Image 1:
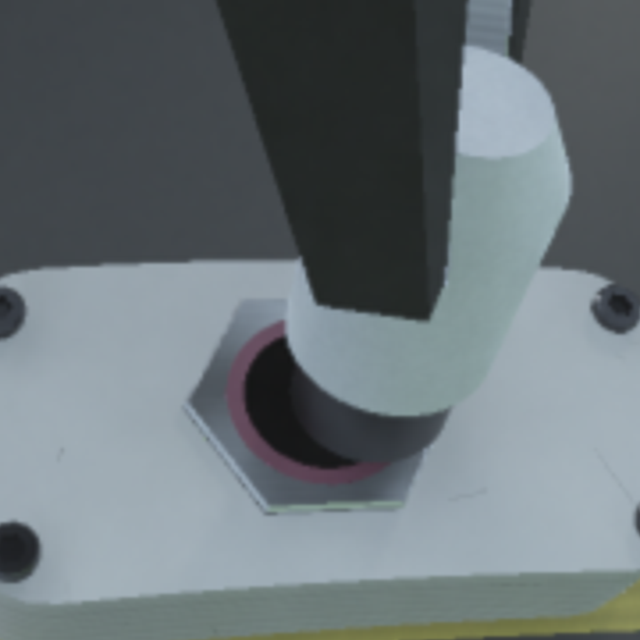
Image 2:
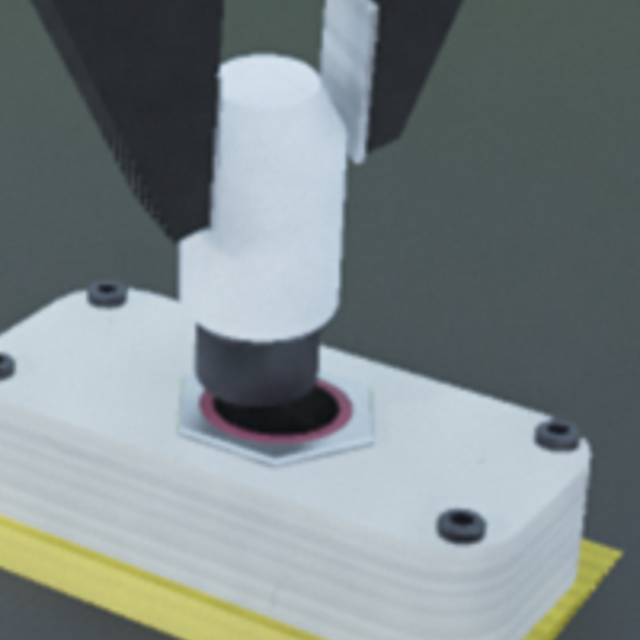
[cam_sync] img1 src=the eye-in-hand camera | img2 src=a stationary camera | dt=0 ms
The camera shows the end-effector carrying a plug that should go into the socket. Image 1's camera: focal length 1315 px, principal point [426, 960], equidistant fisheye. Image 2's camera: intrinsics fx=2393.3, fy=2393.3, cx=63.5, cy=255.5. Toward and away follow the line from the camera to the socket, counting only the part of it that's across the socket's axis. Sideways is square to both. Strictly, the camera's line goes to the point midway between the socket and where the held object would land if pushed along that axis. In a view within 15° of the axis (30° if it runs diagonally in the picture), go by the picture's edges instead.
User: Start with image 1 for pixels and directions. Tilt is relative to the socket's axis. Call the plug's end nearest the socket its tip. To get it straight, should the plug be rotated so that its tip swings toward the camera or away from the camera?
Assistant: Away from the camera
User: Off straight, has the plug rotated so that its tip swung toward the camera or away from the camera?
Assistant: Toward the camera
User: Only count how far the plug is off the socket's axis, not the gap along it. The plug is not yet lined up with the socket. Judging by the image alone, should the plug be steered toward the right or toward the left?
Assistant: Toward the left
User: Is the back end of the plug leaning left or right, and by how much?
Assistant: Left, 6.7°
